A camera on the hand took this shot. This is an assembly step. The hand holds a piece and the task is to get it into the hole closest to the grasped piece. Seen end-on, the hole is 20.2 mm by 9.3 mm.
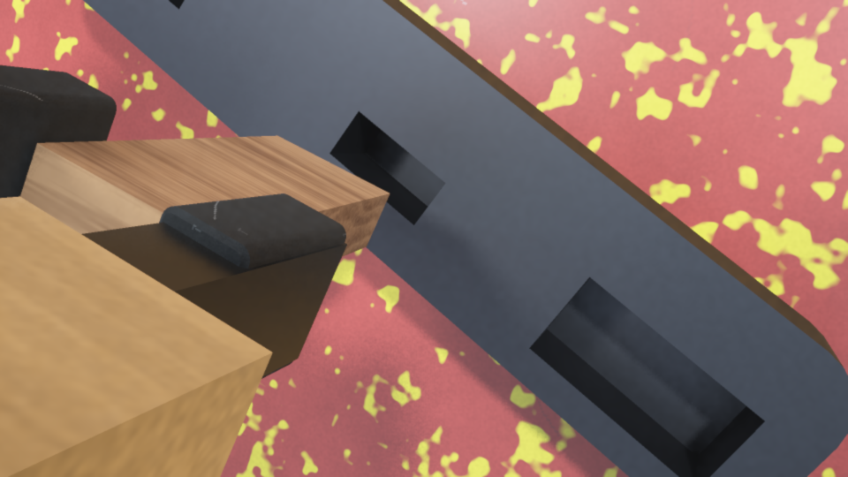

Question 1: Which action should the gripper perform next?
Tilt the piece's tail end 2° up in the image and 3° away from the camera, pivoting on its tip. Roll it 12° clockwise, as seen from its tail end. Shift the piece 3.0 mm up in the image and 2.4 mm toward the camera. Then slide it straight in.
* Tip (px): (321, 190)
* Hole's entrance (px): (386, 167)
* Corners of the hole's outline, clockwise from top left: (358, 110), (445, 183), (414, 225), (329, 153)
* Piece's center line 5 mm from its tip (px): (307, 193)
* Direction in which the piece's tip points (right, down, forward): [0.28, -0.13, 0.95]
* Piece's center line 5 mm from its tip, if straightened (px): (306, 192)
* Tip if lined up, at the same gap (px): (334, 170)
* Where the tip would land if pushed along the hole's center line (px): (374, 186)
